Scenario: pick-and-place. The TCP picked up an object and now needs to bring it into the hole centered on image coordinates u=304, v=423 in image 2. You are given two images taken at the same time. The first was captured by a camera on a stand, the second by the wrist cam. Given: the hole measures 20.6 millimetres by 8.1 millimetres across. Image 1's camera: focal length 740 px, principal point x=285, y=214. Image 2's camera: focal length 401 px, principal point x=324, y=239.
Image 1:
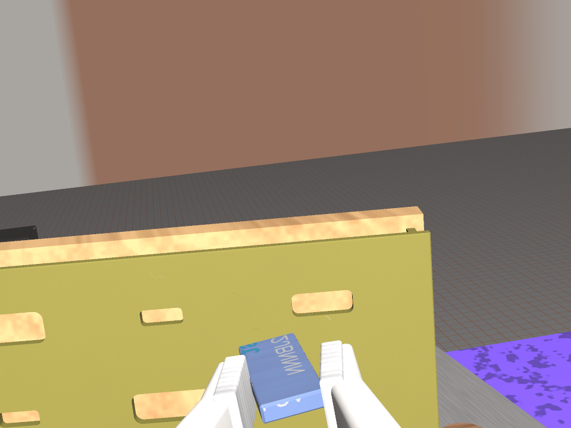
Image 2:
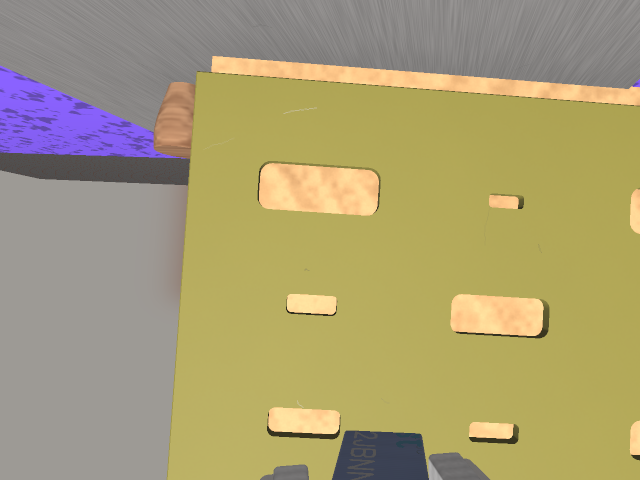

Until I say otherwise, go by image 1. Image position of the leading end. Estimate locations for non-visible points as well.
x=267, y=346

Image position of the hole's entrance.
x=322, y=303

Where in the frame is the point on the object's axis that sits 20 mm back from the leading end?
x=279, y=373

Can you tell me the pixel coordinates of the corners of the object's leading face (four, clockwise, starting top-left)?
x=240, y=347, x=291, y=334, x=294, y=346, x=243, y=359

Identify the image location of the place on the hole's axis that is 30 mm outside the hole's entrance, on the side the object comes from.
x=327, y=339

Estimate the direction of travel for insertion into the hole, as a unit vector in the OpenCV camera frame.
[0.00, -0.24, 0.97]

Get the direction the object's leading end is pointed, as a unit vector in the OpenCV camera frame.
[-0.20, -0.22, 0.96]

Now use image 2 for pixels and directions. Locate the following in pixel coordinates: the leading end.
x=383, y=442

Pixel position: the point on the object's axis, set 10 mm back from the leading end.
x=381, y=464

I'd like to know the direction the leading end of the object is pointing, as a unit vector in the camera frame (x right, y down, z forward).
[0.17, 0.04, 0.98]

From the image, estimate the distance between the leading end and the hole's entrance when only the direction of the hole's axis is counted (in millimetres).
20.0

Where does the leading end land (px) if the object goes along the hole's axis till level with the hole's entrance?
x=370, y=408

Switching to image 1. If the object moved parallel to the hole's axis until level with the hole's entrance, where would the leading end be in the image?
x=268, y=322

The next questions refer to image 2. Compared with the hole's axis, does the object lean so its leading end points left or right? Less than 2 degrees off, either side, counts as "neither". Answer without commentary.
right

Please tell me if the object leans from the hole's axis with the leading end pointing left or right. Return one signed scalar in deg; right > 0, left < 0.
11

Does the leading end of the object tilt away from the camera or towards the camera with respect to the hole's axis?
away

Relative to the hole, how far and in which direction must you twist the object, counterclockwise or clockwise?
Twist it 5° clockwise.

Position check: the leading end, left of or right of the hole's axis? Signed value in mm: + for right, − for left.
19.2

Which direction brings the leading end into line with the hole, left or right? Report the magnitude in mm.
19.2 mm left

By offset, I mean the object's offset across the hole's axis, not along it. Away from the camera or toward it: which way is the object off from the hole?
toward

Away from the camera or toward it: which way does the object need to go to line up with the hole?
away

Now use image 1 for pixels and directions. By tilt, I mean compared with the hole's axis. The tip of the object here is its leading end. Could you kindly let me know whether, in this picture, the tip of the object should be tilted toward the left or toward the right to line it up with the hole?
The tip should be tilted toward the right.

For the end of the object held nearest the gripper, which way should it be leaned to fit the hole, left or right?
left
